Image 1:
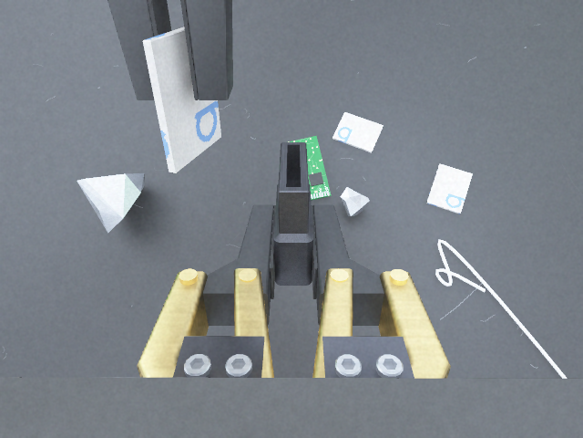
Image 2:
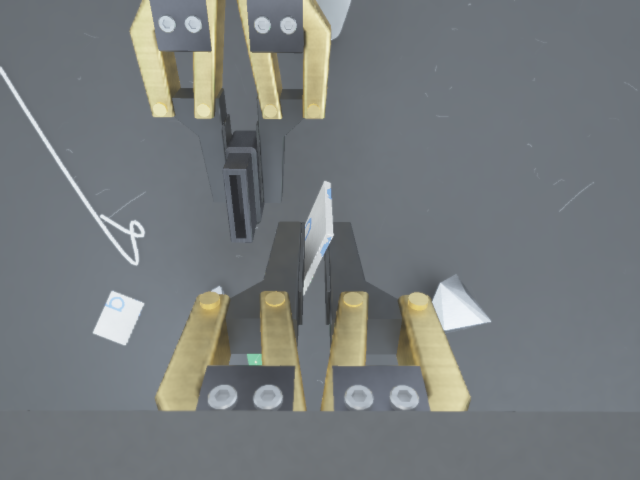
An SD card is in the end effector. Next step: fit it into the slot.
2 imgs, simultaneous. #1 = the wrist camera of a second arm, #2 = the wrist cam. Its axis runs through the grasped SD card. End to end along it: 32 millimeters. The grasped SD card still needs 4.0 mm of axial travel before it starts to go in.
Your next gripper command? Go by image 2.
Twist the SD card 21 degrees counterclockwise, as seen from its back end. Move the SD card 26 mm left and 6 mm away from the camera. Then push it straight in.
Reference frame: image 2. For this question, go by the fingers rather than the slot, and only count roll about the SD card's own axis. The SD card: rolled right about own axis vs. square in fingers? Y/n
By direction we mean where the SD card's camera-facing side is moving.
Yes
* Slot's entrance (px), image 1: [293, 163]
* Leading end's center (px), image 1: [197, 153]
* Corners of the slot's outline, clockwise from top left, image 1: [287, 144], [299, 144], [300, 186], [286, 186]
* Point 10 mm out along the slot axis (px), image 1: [293, 131]
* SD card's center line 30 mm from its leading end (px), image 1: [180, 38]
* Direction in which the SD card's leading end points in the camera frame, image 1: [0.00, 0.82, 0.58]
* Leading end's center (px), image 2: [314, 210]
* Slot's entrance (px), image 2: [238, 208]
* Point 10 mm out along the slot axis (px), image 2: [233, 223]
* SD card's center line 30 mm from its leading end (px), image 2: [313, 263]
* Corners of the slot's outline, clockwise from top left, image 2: [229, 175], [240, 175], [246, 238], [236, 238]
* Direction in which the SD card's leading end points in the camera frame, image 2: [-0.01, -0.56, 0.83]
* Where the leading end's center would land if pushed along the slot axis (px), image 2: [314, 205]
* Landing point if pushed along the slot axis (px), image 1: [199, 166]
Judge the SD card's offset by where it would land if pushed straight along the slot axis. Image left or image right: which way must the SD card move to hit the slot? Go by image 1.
Image right
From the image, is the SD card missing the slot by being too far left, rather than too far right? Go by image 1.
Yes
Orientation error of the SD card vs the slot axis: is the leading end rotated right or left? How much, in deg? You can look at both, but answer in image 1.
0 degrees
